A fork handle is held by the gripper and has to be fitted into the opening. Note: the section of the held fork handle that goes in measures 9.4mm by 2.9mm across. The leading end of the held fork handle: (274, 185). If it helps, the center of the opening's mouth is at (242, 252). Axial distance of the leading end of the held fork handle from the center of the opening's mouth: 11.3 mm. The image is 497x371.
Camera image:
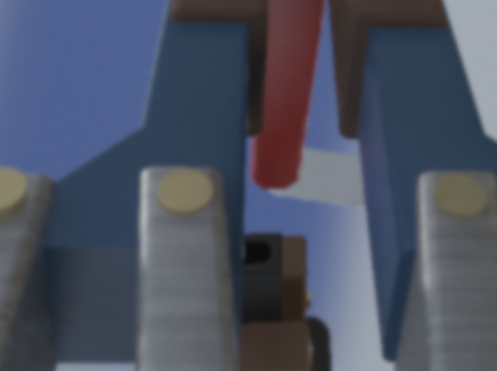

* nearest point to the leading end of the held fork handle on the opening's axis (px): (240, 224)
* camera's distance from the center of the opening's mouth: 20.3 cm
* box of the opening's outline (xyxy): [213, 240, 271, 264]

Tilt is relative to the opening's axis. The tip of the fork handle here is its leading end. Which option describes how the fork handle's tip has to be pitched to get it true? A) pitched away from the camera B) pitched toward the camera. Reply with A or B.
B

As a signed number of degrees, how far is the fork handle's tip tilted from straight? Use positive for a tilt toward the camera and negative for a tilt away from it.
-4.9°

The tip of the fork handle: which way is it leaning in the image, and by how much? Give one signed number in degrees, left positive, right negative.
2.9°

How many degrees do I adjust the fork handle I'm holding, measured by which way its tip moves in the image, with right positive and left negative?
2.9°

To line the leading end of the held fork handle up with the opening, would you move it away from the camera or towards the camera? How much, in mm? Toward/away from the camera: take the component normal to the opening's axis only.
7.7 mm towards

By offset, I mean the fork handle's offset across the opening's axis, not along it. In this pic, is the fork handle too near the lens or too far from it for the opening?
Too far
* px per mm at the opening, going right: 5.2
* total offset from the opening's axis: 10.2 mm
